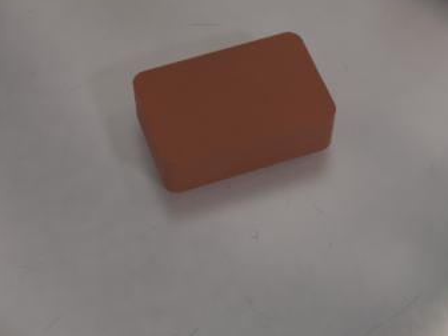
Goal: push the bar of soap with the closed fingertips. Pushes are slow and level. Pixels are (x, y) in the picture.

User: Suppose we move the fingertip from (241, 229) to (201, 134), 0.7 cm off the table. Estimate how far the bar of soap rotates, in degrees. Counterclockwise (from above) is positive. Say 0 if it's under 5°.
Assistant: -26
